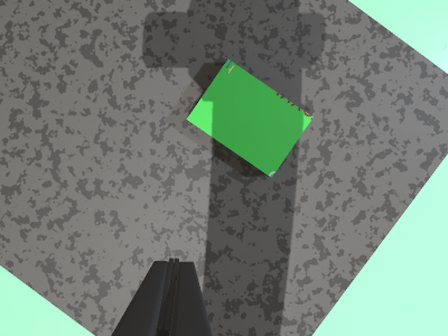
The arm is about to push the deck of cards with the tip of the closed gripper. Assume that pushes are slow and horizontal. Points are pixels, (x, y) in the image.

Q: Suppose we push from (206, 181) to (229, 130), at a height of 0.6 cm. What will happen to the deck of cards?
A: It slides, and turns clockwise by about 10° (seen from above).
